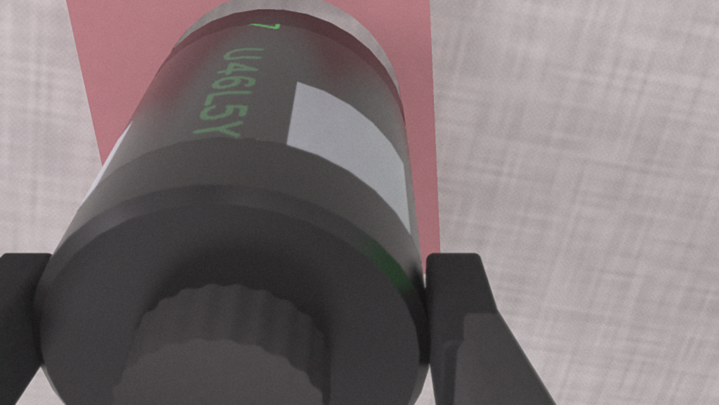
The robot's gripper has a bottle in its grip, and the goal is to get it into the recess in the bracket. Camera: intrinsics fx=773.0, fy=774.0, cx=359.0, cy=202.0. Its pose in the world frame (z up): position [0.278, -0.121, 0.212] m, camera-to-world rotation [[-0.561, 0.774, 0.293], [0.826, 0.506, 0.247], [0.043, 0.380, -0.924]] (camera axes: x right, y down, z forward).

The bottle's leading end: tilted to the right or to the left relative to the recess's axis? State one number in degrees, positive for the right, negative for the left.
0
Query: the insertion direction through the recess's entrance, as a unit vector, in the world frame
[0.00, 0.00, -1.00]
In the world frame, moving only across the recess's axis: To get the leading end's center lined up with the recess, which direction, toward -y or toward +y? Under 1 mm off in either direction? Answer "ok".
ok
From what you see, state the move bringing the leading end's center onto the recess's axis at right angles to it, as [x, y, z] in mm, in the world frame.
[0.3, 0.2, 0.0]
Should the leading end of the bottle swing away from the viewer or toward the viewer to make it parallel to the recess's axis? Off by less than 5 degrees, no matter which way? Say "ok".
away
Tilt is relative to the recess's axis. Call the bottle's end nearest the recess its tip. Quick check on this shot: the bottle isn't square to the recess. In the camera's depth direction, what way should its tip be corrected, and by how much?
Away from the camera, 10°
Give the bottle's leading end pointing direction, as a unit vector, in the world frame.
[-0.16, -0.06, -0.99]
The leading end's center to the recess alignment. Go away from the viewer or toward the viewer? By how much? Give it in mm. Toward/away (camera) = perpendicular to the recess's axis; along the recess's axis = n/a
0 mm
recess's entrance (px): (280, 117)
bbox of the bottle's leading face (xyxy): [156, 15, 396, 231]
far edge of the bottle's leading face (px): (259, 229)
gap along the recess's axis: 14 mm
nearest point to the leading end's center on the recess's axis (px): (277, 133)
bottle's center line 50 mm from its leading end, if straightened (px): (262, 210)
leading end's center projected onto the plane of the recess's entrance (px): (280, 116)
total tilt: 10 degrees
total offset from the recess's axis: 0 mm
